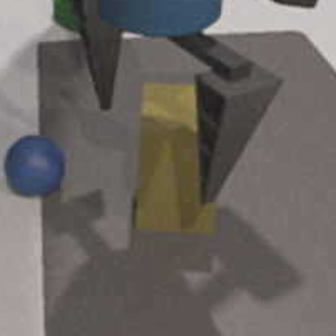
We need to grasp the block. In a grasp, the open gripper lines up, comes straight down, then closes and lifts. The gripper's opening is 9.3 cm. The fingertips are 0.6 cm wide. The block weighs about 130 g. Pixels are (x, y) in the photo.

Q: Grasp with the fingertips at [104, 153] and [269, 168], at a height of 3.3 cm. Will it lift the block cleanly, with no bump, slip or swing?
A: Yes.
